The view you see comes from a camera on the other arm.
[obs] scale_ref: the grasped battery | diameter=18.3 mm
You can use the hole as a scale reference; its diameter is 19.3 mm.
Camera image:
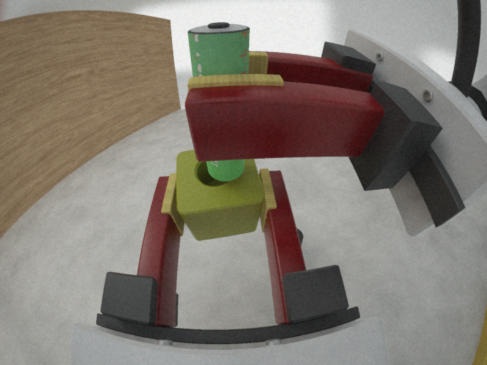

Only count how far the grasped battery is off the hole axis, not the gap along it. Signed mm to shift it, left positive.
5.9 mm
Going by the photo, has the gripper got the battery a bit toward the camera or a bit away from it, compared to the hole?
A bit toward the camera, 1.8 mm.
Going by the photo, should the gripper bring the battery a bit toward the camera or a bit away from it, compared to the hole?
A bit away from the camera, 1.8 mm.
